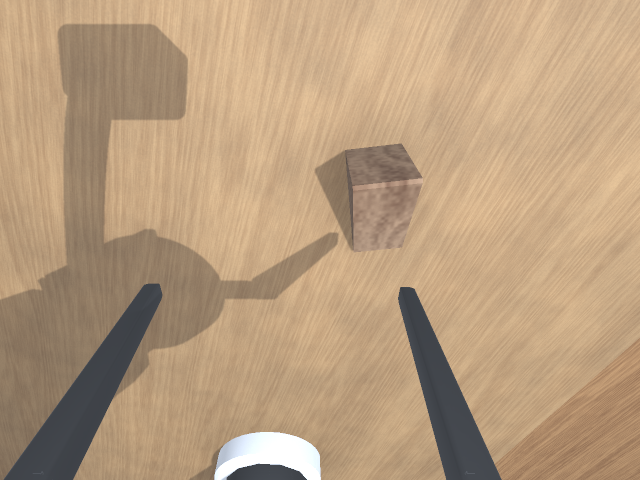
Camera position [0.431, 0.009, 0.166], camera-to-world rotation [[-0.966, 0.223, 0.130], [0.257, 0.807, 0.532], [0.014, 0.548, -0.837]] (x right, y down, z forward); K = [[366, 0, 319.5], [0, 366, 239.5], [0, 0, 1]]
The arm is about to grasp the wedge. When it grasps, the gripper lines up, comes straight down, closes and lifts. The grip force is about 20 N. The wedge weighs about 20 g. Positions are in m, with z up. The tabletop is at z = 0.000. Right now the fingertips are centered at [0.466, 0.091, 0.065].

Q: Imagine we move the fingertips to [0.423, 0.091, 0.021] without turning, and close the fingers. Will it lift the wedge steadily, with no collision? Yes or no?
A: Yes
